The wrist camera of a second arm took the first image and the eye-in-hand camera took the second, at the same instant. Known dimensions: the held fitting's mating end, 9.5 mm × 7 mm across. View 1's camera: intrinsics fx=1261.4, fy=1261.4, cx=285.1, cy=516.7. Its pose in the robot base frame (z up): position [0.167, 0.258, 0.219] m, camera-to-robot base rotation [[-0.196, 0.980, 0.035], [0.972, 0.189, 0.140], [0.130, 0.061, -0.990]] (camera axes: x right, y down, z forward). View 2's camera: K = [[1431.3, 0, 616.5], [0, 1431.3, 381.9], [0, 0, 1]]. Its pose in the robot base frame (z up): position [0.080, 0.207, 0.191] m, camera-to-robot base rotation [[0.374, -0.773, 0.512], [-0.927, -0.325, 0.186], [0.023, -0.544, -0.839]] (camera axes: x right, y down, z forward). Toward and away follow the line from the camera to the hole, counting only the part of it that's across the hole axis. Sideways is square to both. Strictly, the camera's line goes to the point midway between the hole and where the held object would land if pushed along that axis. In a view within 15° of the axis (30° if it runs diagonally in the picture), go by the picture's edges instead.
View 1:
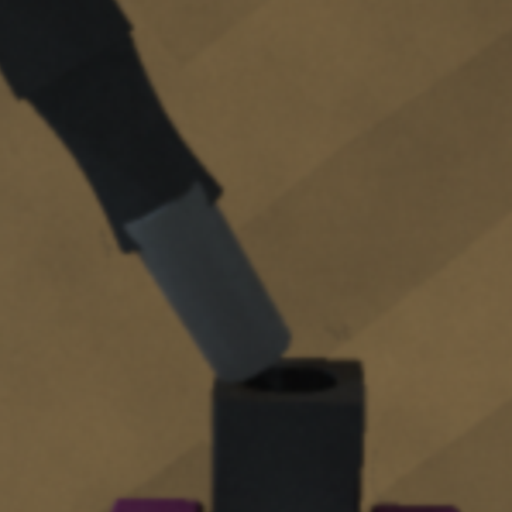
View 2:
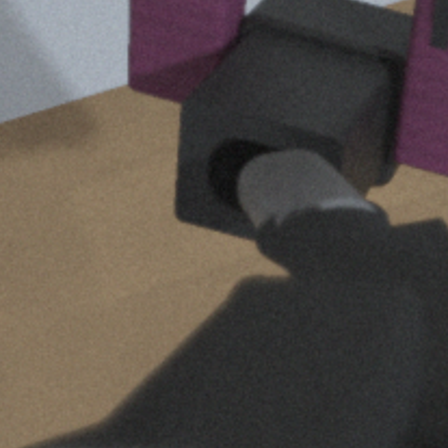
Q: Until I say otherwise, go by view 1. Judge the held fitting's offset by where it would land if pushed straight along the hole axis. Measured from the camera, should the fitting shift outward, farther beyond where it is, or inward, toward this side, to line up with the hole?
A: Outward
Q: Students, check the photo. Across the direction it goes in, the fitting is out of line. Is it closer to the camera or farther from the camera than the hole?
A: Closer
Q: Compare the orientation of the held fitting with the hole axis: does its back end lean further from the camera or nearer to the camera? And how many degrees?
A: nearer, 19.4°
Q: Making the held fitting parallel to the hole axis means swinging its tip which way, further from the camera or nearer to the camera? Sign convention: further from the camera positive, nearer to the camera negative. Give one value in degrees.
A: -19.4
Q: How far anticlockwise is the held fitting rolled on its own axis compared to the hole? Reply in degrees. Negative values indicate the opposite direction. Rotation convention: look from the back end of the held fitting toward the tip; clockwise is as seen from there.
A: 15.8
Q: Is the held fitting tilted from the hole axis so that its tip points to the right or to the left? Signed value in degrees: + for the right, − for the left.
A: 25.9
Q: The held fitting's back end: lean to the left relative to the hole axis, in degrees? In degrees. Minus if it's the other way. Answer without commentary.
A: 25.9
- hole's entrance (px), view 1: (289, 378)
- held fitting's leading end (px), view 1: (254, 355)
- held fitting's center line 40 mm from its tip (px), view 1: (56, 31)
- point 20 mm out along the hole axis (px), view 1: (293, 198)
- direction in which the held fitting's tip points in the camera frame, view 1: [0.42, 0.63, 0.65]
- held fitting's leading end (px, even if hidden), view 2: (285, 185)
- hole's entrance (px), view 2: (257, 181)
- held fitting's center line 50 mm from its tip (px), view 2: (414, 341)
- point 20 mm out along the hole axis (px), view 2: (183, 277)
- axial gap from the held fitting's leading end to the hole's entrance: 3.5 mm
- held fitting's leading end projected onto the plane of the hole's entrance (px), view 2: (296, 170)
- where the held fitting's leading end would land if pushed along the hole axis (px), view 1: (253, 385)
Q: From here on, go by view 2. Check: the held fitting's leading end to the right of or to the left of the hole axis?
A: right
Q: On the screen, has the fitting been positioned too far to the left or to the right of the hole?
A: It has been positioned too far to the right.
